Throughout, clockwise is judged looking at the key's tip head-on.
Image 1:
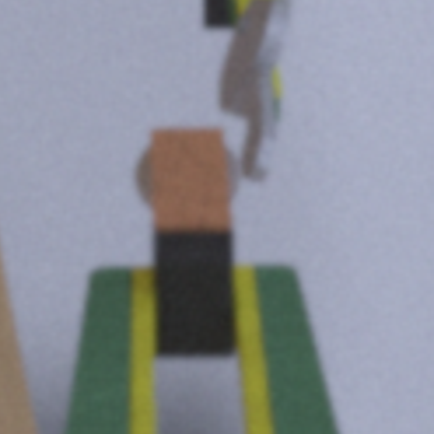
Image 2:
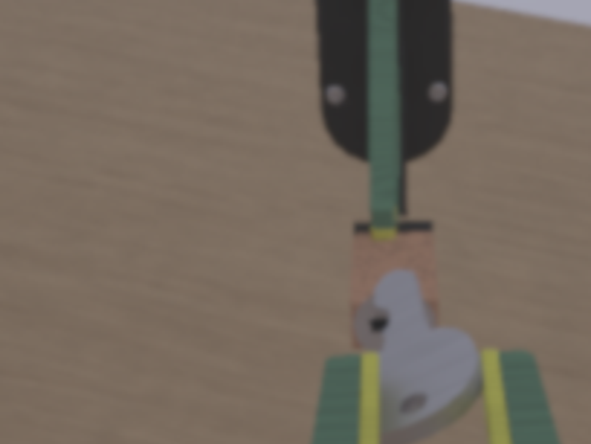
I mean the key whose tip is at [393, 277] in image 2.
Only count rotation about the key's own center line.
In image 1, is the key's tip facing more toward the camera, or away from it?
toward

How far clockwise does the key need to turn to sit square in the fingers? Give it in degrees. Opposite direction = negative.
-23.4
